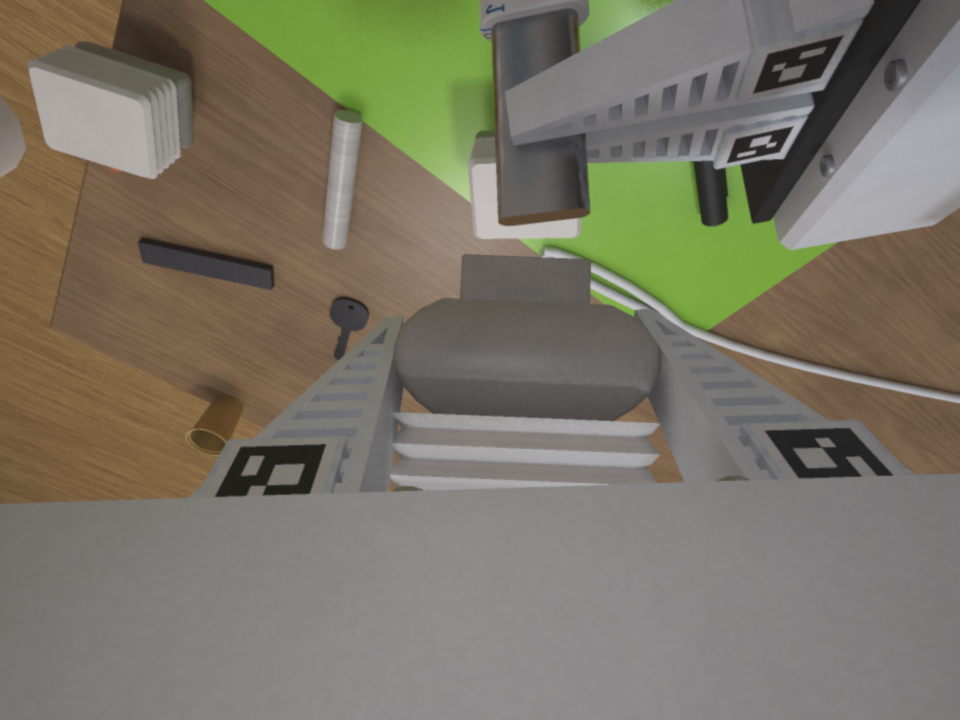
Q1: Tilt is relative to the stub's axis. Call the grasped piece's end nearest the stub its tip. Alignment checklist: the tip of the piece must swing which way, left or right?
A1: left
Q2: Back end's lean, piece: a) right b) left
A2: b
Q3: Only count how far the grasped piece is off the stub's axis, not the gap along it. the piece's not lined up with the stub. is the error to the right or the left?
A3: to the left
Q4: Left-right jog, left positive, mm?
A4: -4.7 mm
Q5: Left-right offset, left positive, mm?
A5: 4.7 mm
